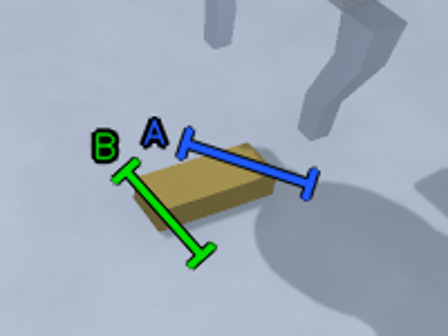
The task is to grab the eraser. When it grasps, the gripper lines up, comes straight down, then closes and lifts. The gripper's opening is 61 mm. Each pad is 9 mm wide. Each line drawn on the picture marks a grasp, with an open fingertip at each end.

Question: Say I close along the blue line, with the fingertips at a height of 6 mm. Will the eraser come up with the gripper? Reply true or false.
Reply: false
